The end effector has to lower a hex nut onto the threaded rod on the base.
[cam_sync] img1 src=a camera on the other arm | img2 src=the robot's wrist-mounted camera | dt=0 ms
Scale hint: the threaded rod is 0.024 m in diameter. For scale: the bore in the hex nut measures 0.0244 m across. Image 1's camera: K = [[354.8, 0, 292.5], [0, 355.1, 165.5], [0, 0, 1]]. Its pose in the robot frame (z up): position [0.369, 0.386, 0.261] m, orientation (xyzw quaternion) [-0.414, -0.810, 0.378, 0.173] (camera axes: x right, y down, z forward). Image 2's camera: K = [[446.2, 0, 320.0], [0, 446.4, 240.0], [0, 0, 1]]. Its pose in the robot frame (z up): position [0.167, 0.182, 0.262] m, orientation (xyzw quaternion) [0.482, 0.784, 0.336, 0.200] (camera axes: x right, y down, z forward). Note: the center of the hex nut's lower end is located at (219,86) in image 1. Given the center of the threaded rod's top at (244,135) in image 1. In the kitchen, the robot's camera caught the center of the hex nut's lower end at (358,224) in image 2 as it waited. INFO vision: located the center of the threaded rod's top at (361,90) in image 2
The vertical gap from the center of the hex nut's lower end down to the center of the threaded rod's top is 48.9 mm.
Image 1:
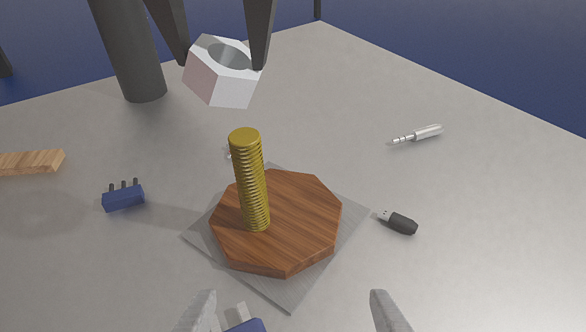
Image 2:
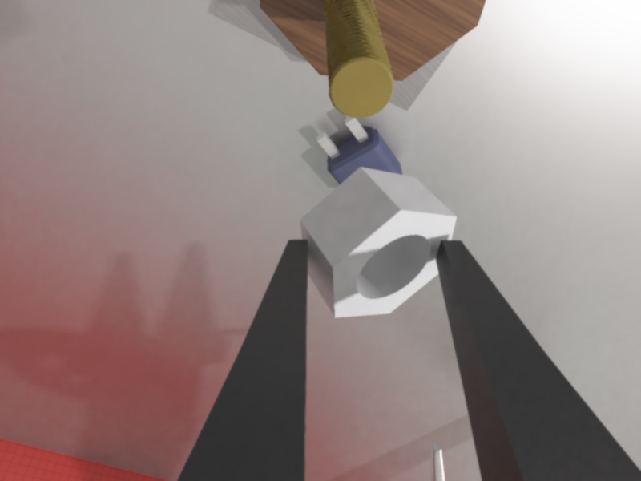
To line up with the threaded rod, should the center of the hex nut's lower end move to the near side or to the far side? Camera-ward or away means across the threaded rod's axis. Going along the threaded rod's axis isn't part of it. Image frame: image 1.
Far side
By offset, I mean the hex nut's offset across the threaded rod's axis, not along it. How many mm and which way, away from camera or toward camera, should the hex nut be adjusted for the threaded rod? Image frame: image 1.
16.3 mm away from the camera.
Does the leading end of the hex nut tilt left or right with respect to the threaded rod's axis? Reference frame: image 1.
Left
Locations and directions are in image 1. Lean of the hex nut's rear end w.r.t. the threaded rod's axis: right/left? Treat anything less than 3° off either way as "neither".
Right
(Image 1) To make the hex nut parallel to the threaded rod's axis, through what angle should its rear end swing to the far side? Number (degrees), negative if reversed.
+9
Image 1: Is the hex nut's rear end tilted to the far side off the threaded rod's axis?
No
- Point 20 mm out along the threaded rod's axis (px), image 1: (240,111)
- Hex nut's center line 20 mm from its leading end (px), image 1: (229,56)
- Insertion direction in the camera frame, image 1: [0.03, 0.76, 0.65]
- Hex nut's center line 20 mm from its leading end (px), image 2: (393,267)
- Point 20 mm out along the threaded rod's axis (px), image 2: (366,120)
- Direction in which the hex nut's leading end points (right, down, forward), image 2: [-0.44, -0.63, 0.64]
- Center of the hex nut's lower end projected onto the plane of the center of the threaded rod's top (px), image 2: (349,136)
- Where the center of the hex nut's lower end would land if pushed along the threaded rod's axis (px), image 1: (231,151)
